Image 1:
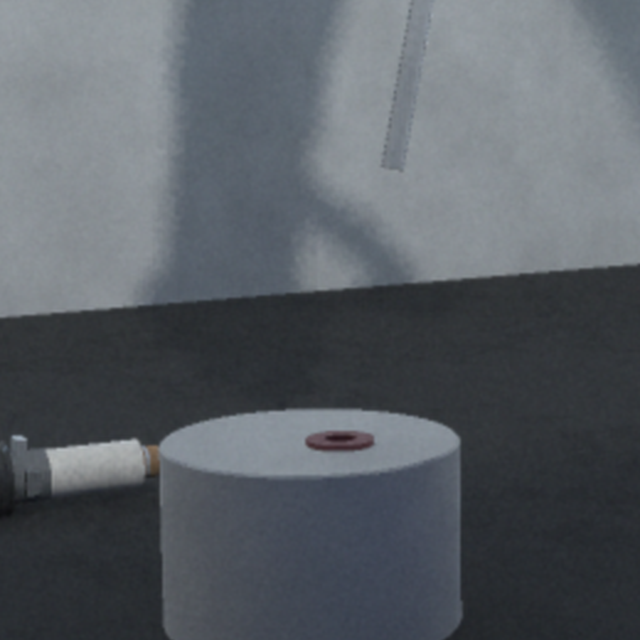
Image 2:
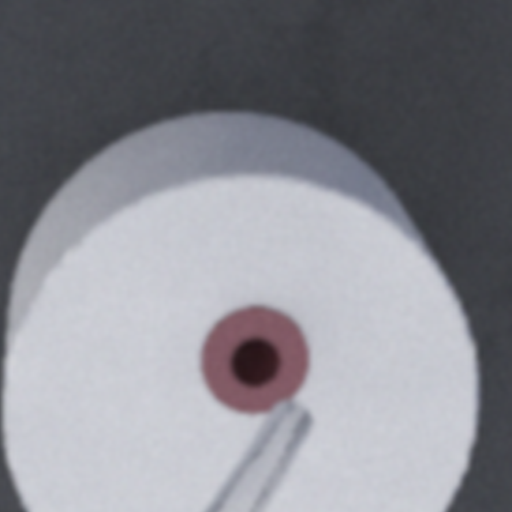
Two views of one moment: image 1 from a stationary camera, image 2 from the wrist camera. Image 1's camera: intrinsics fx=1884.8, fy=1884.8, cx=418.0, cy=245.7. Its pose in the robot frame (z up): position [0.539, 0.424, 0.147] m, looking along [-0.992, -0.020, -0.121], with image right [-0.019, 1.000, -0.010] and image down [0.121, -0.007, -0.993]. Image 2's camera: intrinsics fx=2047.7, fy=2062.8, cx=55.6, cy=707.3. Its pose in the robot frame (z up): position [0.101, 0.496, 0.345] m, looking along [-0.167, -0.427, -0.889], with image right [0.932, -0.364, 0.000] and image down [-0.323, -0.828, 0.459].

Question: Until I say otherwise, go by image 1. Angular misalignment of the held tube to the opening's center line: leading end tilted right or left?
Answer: left
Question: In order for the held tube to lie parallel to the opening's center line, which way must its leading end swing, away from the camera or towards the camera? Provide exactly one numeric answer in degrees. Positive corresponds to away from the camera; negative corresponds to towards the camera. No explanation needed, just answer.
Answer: +10.9
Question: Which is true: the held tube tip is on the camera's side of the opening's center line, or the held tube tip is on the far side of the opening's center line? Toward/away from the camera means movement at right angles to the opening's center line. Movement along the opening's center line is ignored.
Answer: camera's side
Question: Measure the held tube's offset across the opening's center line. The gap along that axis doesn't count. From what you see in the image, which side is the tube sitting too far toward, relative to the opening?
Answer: The right
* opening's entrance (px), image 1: (340, 438)
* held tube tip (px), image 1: (392, 168)
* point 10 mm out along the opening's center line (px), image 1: (339, 397)
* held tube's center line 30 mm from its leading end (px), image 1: (414, 43)
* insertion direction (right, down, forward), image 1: [0.01, 0.99, 0.12]
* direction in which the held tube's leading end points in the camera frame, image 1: [-0.18, 0.98, -0.07]
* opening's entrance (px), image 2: (255, 362)
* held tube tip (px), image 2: (290, 422)
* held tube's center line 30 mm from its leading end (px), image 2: (249, 488)
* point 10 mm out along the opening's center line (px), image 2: (261, 383)
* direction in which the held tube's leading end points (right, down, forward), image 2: [0.25, -0.35, 0.90]
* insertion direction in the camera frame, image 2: [0.00, -0.46, 0.89]
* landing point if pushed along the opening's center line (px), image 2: (245, 273)
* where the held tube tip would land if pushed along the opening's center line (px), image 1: (395, 440)
